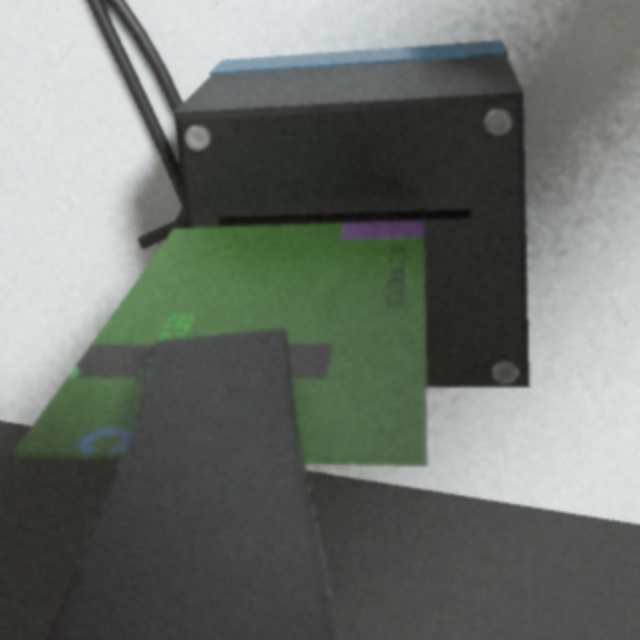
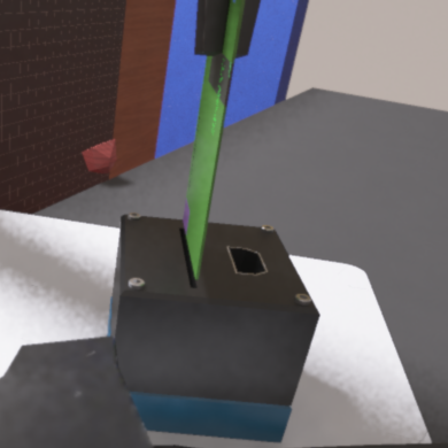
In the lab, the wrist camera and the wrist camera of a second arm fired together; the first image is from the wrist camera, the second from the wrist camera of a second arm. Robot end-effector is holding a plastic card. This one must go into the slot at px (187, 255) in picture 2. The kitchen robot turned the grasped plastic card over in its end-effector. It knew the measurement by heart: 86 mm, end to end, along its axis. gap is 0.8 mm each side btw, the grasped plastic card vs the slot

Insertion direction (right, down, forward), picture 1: [0.19, -0.29, 0.94]
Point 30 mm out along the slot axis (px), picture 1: (328, 274)
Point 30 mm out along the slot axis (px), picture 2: (200, 178)
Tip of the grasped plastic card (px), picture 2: (189, 247)
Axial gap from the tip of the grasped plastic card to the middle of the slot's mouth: 7.2 mm
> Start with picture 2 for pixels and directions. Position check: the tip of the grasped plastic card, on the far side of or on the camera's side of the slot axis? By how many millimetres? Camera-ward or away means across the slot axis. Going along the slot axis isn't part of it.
9.2 mm to the camera's side
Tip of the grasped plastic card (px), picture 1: (295, 226)
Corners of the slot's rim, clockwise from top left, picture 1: (217, 217), (470, 208), (471, 219), (218, 226)
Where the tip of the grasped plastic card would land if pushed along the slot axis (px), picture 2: (186, 265)
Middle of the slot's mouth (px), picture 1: (341, 218)
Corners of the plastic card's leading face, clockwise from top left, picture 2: (183, 221), (185, 221), (197, 278), (195, 278)
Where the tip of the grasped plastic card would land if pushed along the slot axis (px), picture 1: (299, 215)
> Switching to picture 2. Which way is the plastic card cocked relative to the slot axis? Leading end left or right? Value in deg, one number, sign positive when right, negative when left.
1
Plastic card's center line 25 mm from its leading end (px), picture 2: (200, 180)
